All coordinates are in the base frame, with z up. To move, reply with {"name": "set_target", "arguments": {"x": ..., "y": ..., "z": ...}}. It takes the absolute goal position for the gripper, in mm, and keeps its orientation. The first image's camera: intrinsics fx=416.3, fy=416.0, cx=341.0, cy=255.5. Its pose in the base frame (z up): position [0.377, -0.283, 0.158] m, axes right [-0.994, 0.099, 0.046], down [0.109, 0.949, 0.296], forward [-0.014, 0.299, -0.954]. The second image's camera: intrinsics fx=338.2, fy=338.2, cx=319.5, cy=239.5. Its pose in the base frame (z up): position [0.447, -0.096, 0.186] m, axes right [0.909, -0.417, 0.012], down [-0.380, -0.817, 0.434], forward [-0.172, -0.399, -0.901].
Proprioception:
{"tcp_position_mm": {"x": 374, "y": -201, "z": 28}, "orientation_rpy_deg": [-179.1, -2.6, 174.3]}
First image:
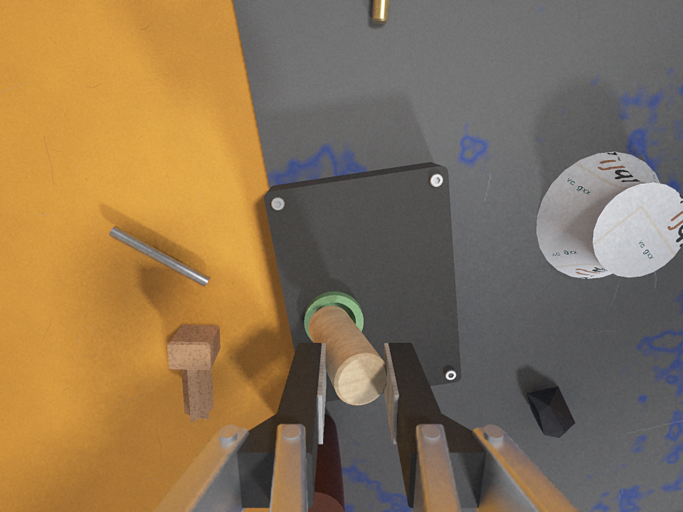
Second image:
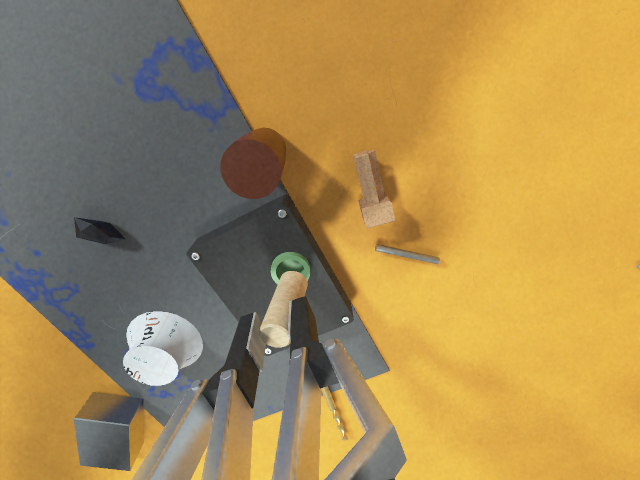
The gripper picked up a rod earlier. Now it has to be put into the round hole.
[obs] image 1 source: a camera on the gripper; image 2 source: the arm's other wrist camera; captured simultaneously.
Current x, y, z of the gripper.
{"x": 374, "y": -201, "z": 28}

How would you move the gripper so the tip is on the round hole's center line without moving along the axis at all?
{"name": "set_target", "arguments": {"x": 372, "y": -198, "z": 28}}

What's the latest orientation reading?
[-179.1, -2.6, 174.3]
